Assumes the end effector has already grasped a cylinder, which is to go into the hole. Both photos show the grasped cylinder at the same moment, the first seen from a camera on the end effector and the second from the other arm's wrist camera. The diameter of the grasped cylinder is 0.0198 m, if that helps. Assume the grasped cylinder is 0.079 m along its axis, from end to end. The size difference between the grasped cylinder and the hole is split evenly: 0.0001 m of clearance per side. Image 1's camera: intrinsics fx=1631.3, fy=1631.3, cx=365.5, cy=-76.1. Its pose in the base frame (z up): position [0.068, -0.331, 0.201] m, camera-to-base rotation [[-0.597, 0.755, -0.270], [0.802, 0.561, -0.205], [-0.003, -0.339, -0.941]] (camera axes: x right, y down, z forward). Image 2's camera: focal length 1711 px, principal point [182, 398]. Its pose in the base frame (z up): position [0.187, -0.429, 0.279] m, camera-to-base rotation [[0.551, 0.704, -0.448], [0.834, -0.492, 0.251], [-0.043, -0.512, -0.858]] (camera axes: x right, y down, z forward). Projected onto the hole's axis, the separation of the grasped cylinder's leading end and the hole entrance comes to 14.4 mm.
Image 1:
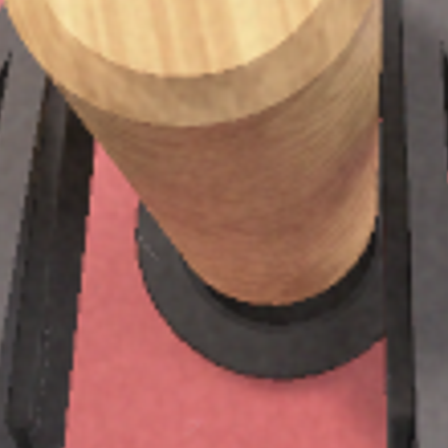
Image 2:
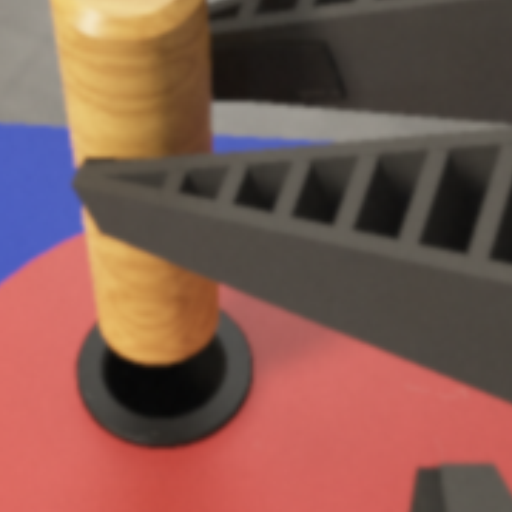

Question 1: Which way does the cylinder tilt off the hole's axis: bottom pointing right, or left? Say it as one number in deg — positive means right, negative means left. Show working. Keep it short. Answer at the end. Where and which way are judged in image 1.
Bottom at [273, 201]
50 mm back along its center line: [231, 68]
If it were straight, that would be at [231, 66]
The difference has a component of 0.5 px right
At about 15.03 px/mm, that's 0.5 / 15.03 = 0.0 mm
Its top leans asin(0.0 / 50) = 0° that way
Answer: 0
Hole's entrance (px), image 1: [281, 225]
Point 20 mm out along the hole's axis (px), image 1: [270, 190]
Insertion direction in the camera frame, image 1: [0.00, 0.34, 0.94]
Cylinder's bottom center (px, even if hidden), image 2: [159, 318]
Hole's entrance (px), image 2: [164, 365]
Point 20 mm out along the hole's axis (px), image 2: [157, 299]
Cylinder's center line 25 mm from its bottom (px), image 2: [151, 227]
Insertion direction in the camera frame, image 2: [0.04, 0.51, 0.86]
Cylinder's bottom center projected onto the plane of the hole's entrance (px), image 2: [164, 365]
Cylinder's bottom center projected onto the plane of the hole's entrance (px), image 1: [281, 226]
